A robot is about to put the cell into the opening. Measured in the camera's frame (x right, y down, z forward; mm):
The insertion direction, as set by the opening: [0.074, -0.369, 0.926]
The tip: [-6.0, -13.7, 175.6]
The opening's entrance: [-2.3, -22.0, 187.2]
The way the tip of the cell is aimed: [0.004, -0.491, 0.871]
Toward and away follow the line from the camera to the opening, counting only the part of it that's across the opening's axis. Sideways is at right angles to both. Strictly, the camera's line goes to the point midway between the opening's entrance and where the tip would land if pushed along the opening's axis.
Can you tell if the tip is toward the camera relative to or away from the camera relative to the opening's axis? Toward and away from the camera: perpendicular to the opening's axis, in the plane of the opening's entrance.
Away

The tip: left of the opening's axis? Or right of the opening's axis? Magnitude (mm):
Left, 1.4 mm

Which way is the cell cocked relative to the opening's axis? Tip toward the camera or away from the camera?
Toward

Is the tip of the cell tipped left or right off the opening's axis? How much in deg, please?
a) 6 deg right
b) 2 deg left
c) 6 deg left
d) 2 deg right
c
